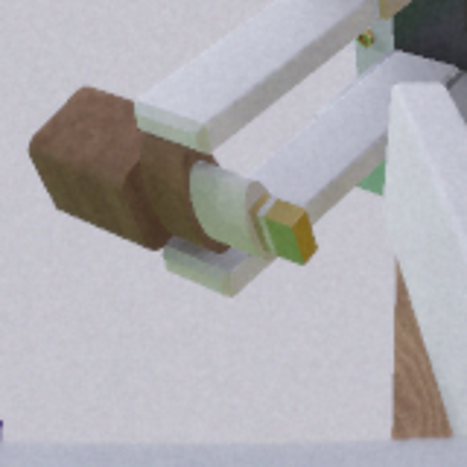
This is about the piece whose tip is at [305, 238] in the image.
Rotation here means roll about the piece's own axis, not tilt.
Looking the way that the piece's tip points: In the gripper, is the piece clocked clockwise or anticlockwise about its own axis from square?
clockwise
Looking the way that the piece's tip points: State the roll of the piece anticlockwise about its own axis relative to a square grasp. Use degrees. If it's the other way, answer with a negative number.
-13
